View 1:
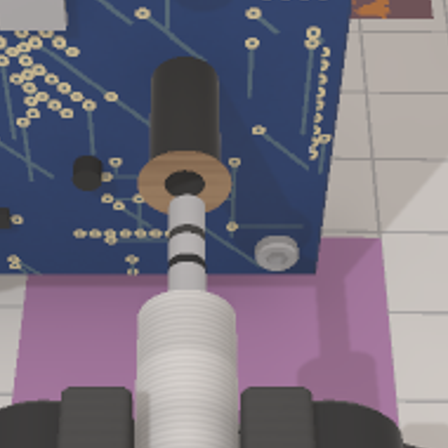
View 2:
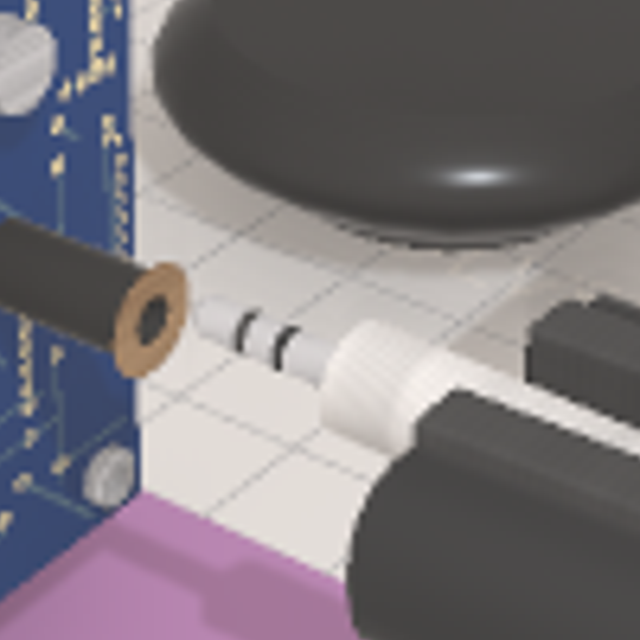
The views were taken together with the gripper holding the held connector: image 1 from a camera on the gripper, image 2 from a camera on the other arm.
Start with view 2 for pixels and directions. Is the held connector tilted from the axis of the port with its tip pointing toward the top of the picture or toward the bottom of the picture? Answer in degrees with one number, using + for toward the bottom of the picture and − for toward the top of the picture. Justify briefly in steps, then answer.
Tip at (202, 312)
10 mm back along its center line: (309, 357)
If it were straight, that would be at (309, 355)
The difference has a component of 2.2 px toward the bottom of the picture
At about 13.42 px/mm, that's 2.2 / 13.42 = 0.2 mm
Its back end leans asin(0.2 / 10) = 1° that way, so its tip points toward the top of the picture
So: -1
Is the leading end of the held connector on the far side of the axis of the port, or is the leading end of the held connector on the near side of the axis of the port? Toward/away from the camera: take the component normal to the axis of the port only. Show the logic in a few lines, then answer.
View 2: tip at (202, 312), port at (152, 320)
View 1: tip at (187, 202), port at (184, 184)
Let g be the gap along the axis, d the offset away from view 2's camera, and s the offset downward in view 2
s ≈ -2.0 mm
In view 2 it looks 3.3 mm out along the axis: 0.85 g + 0.53 d = 3.3
In view 1 it looks 0.2 mm across the axis (right is positive): 0.78 d - 0.63 s = 0.2
Solving: g = 4.7 mm, d = -1.4 mm
So: near side
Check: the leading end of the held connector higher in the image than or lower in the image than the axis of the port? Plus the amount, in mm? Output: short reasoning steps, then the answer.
Tip at (202, 312), port at (152, 320)
Gap along the axis ≈ 4.7 mm
Pushed straight in, it lands at (153, 292)
Its miss has a component of 26.0 px toward the top of the picture
Scale that way ≈ 12.96 px/mm
Offset = 26.0 / 12.96 = 2.0 mm
So: 2.0 mm higher
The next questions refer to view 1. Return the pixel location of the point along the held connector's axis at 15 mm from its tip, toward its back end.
(186, 328)
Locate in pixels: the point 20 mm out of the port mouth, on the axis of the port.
(184, 343)
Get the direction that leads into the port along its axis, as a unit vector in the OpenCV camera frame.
[0.00, -0.82, 0.58]
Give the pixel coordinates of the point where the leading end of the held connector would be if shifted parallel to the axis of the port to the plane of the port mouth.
(187, 167)
